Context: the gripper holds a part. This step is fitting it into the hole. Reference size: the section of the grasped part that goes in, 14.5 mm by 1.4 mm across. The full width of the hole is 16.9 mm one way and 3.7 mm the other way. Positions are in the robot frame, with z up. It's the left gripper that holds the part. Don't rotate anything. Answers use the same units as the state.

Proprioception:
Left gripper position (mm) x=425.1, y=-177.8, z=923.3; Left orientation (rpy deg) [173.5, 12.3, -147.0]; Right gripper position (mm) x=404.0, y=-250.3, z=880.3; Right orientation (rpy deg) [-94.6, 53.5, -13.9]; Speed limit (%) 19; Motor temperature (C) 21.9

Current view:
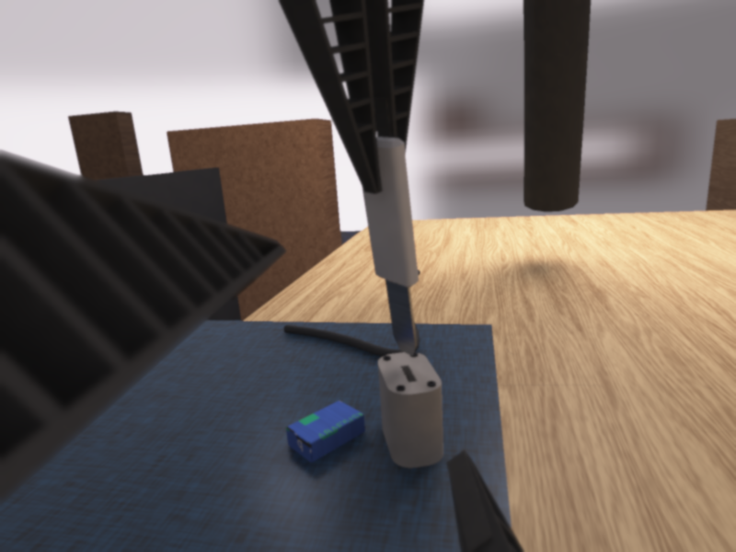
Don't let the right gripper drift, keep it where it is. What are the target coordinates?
x=404.0, y=-250.3, z=880.3
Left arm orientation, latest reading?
[173.5, 12.3, -147.0]
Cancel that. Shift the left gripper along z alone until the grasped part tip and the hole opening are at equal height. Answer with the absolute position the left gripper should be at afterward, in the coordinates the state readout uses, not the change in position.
x=425.1, y=-177.8, z=917.4
